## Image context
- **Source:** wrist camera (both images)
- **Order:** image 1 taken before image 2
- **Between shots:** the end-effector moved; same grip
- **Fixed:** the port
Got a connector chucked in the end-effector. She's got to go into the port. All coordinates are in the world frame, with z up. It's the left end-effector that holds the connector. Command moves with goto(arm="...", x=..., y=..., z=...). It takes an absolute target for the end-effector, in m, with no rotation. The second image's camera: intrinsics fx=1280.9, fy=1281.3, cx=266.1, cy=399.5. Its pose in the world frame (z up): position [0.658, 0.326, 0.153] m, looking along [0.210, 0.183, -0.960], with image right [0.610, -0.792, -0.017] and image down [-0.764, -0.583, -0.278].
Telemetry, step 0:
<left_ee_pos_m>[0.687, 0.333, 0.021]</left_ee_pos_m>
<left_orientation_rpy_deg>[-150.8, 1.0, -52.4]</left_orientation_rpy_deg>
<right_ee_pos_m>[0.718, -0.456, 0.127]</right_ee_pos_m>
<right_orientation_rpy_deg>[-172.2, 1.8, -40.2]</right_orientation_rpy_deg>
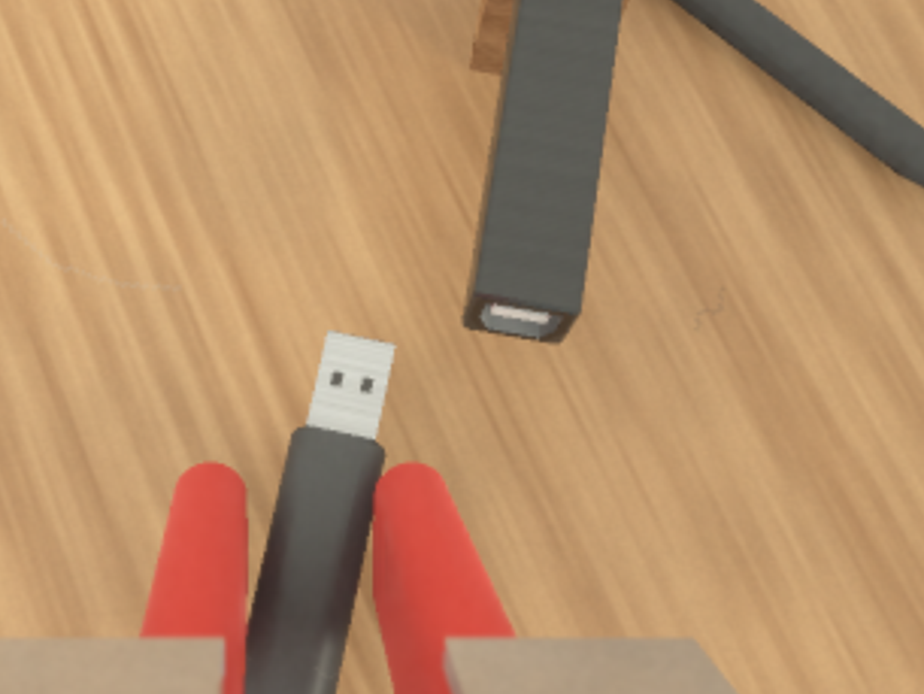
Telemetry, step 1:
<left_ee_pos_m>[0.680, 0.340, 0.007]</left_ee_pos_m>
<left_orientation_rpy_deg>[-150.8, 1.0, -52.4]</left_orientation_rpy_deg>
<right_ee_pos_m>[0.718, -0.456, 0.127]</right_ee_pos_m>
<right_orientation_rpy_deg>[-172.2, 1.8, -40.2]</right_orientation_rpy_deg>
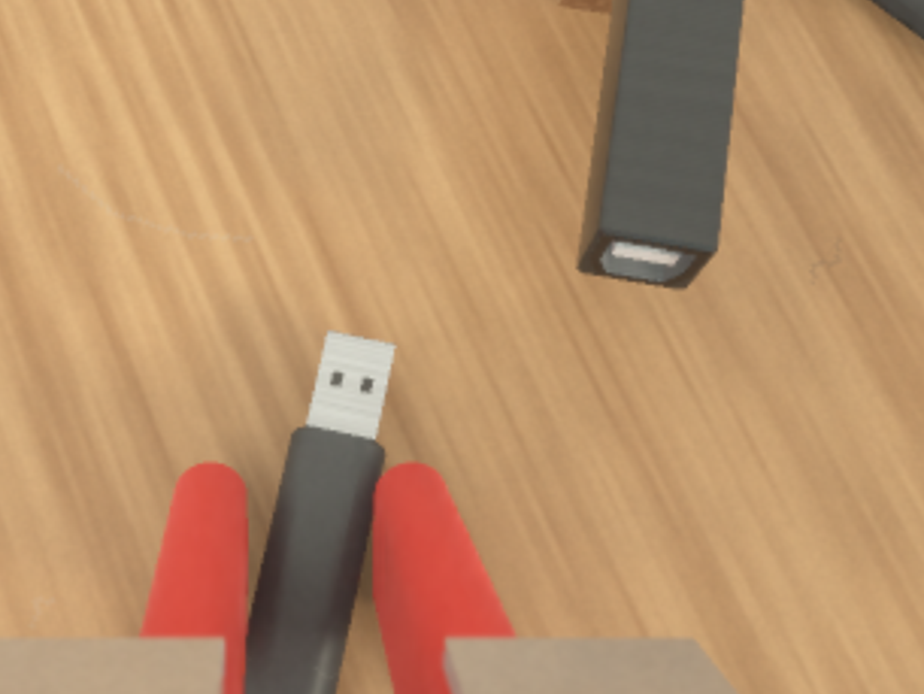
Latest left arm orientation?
[-150.8, 1.0, -52.4]
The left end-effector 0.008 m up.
goto(arm="left", x=0.680, y=0.340, z=0.015)
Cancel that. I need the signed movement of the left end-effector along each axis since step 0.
[-0.007, 0.007, -0.014]
